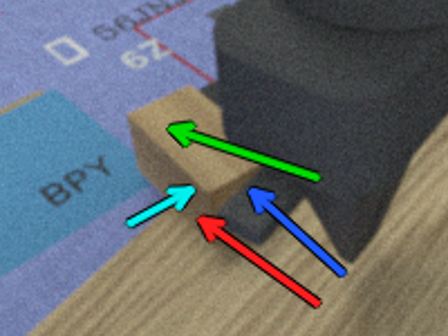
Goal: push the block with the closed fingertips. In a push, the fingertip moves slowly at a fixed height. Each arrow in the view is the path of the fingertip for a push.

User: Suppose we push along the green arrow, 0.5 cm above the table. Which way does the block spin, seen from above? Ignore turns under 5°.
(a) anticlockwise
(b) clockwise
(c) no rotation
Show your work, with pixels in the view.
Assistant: The push goes from (316, 177) to (172, 128).
In the view, it goes mostly left.
The center of mass is at (202, 163). Projected to the push's height, it's at (204, 181).
The push's line passes above the center of mass.
Pushing left, above the center of mass, turns it counterclockwise.
Answer: a
